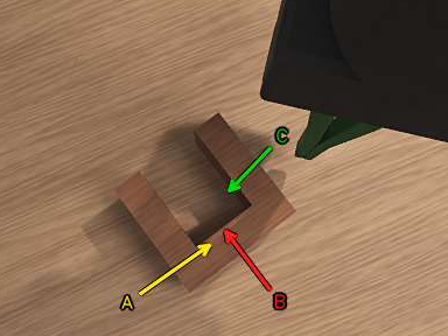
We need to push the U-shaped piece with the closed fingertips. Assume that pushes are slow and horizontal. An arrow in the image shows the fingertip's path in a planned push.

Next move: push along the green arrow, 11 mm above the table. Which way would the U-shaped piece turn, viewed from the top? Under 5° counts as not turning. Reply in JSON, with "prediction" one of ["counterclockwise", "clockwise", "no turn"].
{"prediction": "no turn"}
